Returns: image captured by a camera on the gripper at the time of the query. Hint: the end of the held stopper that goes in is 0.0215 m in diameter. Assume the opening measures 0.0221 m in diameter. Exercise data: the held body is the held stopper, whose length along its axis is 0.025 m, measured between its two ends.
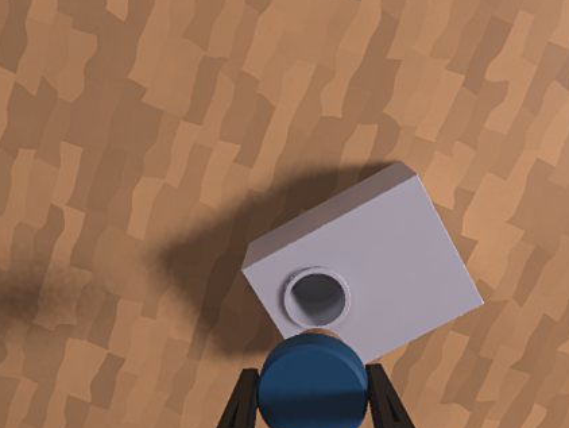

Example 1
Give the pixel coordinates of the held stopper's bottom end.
[318, 356]

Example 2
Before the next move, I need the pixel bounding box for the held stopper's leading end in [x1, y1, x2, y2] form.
[288, 328, 348, 384]

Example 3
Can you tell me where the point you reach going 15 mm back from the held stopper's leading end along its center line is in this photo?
[314, 380]

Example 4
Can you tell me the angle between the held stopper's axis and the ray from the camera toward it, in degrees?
26 degrees

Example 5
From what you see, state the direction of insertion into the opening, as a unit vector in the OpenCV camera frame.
[-0.01, -0.24, 0.97]

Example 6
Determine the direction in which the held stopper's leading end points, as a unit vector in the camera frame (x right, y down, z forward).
[0.09, -0.20, 0.98]

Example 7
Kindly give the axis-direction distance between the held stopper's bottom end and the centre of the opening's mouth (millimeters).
44.5 mm

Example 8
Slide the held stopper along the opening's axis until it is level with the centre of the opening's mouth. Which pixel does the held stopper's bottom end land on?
[315, 300]

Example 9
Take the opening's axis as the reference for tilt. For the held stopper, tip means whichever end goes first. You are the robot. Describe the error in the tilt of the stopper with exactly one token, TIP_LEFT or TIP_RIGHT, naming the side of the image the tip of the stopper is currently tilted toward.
TIP_RIGHT

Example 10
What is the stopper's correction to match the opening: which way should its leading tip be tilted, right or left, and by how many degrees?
Left, 6 degrees
